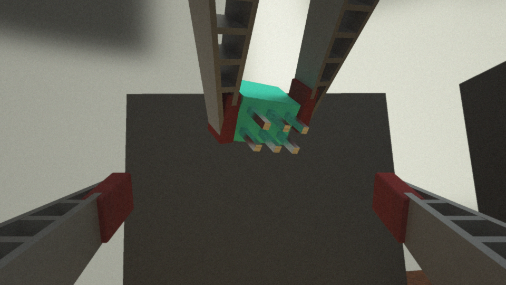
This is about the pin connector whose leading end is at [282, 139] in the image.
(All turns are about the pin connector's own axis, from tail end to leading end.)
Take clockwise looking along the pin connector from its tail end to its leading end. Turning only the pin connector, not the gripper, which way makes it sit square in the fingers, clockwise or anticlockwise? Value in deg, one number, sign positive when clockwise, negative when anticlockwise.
11.2

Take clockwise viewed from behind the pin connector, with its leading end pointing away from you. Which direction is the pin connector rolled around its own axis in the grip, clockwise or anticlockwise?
Anticlockwise

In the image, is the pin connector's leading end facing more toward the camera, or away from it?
Toward

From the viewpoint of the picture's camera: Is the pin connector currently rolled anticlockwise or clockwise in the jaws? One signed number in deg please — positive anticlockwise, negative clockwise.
-11.2
